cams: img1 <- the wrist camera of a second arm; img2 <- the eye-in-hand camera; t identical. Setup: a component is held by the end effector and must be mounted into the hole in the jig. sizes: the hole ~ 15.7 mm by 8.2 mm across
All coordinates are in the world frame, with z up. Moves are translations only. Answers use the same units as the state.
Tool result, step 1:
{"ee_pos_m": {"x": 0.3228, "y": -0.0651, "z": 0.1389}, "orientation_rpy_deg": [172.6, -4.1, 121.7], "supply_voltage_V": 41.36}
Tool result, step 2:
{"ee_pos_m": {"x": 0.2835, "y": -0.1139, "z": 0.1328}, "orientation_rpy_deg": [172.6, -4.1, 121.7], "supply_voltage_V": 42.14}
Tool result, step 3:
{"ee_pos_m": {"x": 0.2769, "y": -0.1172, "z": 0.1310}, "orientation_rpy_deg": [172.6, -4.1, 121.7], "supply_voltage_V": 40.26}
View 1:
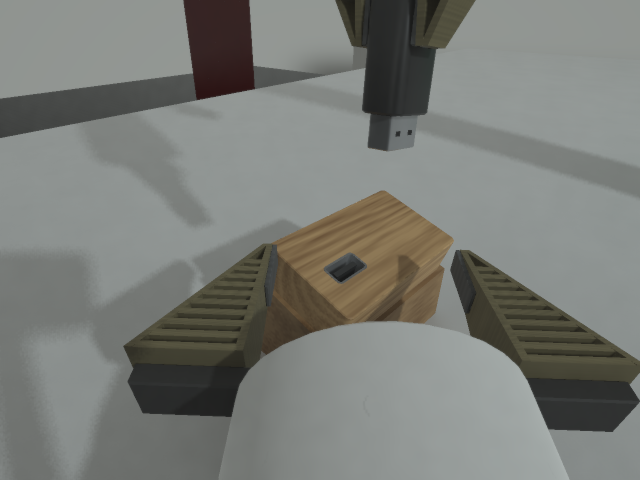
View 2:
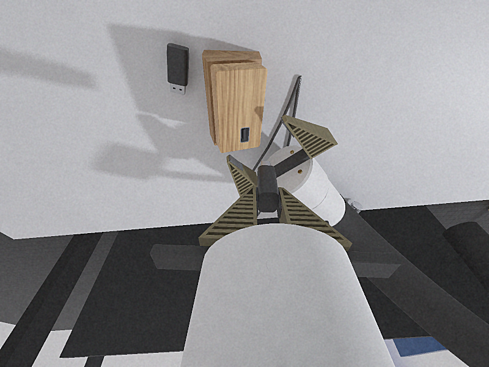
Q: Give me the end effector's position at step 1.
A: {"x": 0.3228, "y": -0.0651, "z": 0.1389}
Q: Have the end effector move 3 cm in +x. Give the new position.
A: {"x": 0.3069, "y": -0.1172, "z": 0.1310}
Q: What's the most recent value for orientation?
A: [172.6, -4.1, 121.7]
